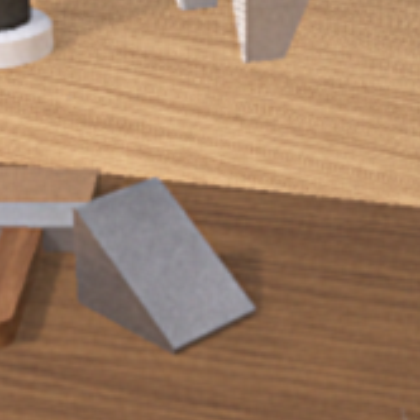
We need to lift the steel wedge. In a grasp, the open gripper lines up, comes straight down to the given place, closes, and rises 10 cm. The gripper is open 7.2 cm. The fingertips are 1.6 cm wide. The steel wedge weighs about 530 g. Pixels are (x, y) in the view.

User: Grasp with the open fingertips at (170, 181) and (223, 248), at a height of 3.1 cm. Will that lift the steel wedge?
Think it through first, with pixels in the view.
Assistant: Way in: clear.
The fingers overlap it by 0.6 cm from their tips.
They meet a corner or a slope.
That's too steep for friction to hold.
Answer: No
